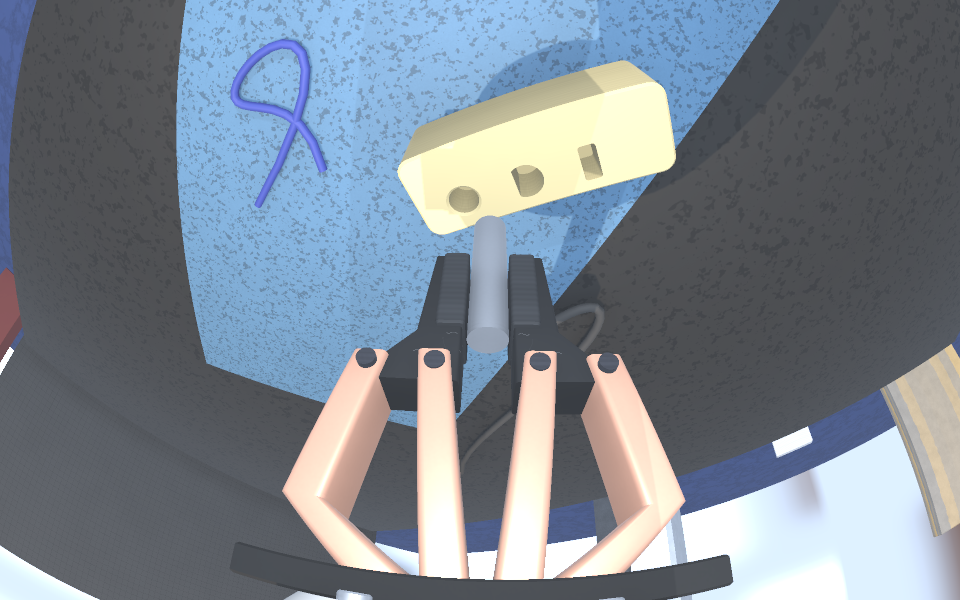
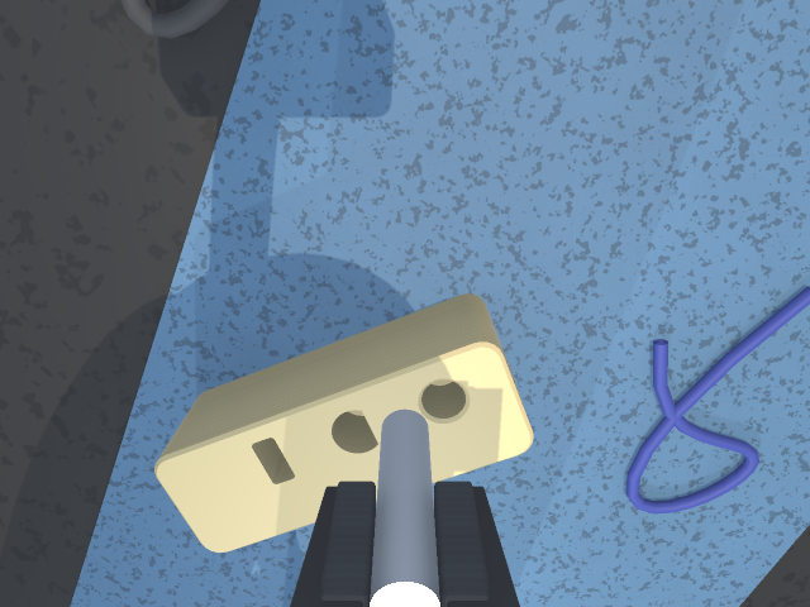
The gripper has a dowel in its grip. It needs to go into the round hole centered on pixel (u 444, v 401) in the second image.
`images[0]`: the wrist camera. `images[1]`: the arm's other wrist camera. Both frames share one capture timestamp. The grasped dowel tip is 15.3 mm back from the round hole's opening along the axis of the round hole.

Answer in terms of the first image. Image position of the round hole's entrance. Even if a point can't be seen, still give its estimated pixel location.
(463, 201)
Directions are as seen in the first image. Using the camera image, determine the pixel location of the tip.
(490, 228)
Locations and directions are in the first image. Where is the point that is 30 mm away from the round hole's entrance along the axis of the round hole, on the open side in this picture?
(457, 250)
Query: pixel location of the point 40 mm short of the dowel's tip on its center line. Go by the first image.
(488, 314)
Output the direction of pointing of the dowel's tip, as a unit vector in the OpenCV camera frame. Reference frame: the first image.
[0.03, -0.72, 0.69]
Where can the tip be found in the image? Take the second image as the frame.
(404, 429)
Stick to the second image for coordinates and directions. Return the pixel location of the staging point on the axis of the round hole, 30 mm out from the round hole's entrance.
(452, 475)
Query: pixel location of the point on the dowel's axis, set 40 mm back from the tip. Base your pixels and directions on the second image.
(404, 562)
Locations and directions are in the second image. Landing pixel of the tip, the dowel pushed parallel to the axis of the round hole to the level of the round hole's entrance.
(404, 396)
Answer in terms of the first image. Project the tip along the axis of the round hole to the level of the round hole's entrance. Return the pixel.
(490, 205)
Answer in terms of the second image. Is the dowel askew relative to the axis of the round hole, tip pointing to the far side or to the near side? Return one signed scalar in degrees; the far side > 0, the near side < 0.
0
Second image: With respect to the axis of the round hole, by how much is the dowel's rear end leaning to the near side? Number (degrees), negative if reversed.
0
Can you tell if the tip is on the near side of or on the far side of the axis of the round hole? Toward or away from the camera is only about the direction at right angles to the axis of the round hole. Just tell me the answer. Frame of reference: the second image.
near side
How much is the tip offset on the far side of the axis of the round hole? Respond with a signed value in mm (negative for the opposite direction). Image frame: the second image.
-2.2
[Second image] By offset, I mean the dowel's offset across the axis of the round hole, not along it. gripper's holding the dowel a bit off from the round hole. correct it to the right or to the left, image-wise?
to the right
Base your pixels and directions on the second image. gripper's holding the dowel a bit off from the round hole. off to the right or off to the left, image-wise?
to the left
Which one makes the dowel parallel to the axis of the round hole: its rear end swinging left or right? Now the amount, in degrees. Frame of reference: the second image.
0°
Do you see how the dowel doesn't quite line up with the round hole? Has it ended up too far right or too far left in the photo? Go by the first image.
It's ended up too far right.
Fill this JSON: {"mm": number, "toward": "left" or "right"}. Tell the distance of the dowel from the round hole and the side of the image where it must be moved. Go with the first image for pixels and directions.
{"mm": 10.1, "toward": "left"}
